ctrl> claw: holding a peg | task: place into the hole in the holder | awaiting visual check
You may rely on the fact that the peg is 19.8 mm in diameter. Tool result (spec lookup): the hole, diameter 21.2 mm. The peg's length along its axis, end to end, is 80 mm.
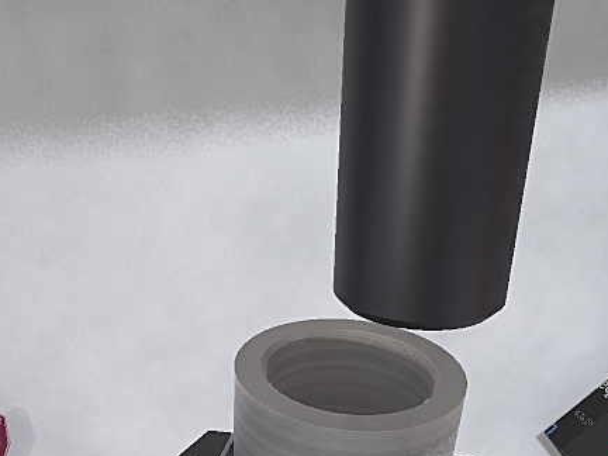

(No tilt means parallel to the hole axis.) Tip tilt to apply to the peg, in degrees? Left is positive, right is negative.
+2.7°

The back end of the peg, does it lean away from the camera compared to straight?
Yes

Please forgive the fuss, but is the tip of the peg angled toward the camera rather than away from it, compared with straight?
Yes

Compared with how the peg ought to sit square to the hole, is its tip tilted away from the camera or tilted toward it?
Toward it

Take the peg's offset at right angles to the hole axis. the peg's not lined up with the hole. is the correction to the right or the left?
to the left
